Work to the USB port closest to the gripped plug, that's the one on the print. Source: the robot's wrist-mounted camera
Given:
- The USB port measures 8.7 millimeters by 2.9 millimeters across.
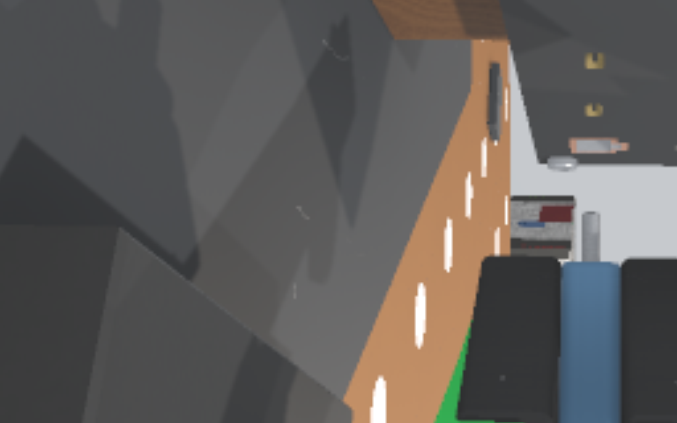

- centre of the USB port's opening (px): (594, 61)
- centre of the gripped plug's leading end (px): (591, 215)
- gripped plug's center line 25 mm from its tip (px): (589, 401)
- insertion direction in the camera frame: [0.02, -0.97, 0.24]
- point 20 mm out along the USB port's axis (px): (593, 194)
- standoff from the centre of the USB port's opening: 23.6 mm
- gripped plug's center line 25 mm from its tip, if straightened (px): (590, 401)
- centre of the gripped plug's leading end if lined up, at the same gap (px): (593, 219)
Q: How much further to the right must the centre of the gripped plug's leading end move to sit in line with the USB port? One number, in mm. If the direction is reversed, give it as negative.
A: 0.3
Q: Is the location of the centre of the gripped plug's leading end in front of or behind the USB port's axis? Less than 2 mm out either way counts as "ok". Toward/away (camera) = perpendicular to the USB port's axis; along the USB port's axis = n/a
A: in front
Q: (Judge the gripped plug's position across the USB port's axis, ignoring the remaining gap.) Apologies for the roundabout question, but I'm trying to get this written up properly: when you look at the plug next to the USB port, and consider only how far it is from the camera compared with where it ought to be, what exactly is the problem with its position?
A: It's too close to the camera
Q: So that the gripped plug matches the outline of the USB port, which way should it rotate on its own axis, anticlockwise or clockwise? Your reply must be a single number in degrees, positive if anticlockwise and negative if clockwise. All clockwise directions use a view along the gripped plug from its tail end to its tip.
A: 0
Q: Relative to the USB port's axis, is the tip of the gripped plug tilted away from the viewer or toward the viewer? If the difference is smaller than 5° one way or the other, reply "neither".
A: neither
